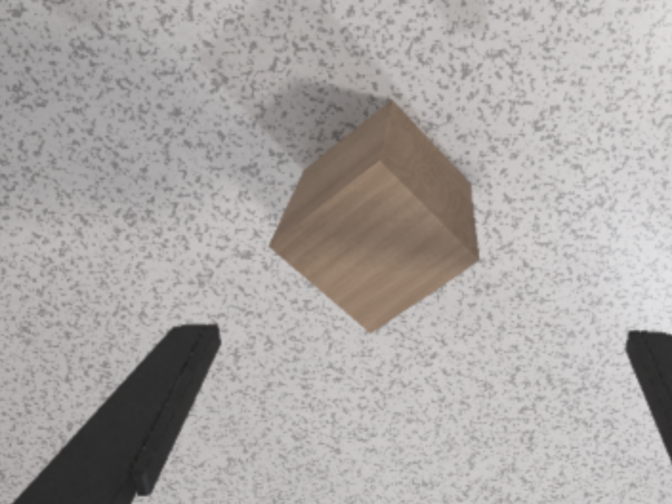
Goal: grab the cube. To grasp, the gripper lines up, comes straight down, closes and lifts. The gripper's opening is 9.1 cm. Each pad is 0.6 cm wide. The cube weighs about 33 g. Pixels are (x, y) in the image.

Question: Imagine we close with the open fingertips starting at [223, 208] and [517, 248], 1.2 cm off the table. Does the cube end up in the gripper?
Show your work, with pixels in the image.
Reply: Way in: clear.
The fingers overlap it by 2.6 cm from their tips.
They meet a corner or a slope.
That's too steep for friction to hold.
Answer: No
